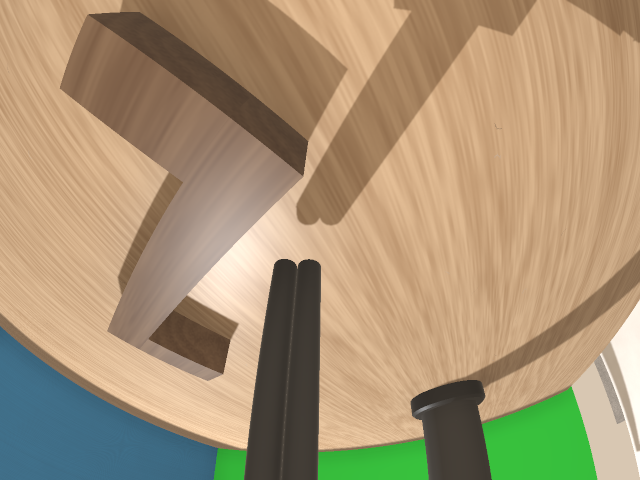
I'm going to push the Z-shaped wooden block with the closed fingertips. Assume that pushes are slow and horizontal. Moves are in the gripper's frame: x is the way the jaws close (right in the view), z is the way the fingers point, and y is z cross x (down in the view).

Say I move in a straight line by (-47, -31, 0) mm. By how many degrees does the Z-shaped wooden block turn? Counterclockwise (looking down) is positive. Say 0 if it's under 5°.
18
